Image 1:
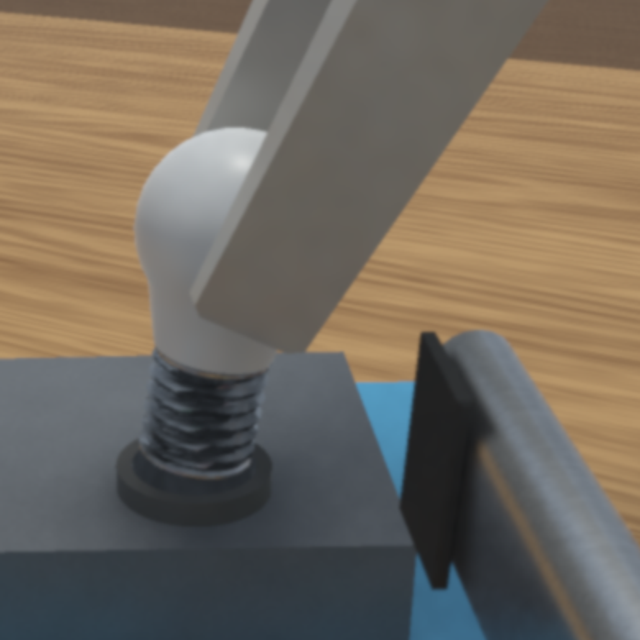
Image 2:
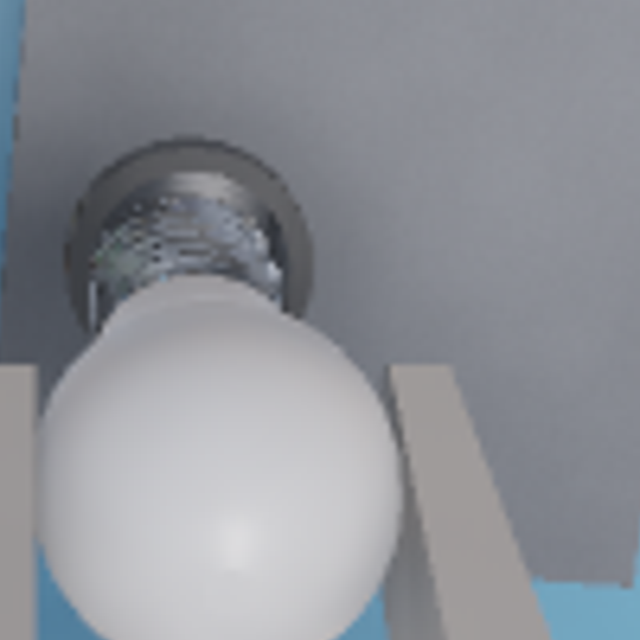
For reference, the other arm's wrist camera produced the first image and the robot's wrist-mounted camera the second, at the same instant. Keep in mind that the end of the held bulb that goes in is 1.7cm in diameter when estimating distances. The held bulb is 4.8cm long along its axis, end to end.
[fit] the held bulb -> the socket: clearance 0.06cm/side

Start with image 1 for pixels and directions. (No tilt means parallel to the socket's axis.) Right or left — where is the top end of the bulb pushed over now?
It is pushed over to the right.
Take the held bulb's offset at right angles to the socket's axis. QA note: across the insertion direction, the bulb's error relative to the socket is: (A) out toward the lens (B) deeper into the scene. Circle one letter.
A
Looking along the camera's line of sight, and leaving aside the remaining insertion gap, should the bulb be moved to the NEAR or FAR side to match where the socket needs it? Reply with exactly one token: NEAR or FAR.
FAR
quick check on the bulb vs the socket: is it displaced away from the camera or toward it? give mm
toward the camera, 1 mm
